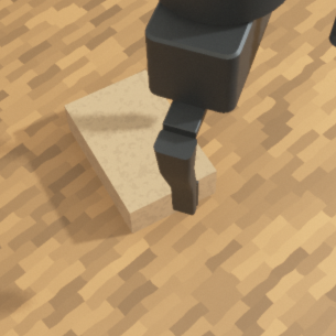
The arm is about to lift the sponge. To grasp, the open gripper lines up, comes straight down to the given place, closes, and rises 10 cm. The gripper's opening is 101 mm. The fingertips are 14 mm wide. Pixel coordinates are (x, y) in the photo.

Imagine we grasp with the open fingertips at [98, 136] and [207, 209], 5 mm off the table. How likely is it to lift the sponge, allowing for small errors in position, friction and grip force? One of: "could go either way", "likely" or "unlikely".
unlikely
